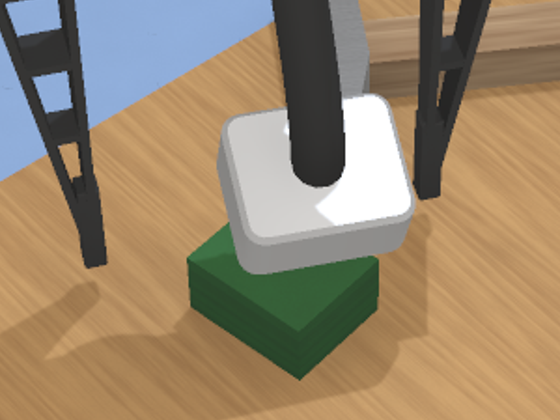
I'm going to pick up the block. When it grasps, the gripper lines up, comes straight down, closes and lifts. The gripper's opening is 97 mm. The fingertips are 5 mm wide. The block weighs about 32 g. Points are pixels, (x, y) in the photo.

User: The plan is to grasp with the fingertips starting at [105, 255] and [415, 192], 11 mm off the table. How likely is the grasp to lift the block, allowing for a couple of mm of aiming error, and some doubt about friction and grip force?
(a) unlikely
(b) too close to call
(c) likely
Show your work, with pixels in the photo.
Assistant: Way in: clear.
The fingers overlap it by 11 mm from their tips.
They meet a corner or a slope.
That's too steep for friction to hold.
Answer: a
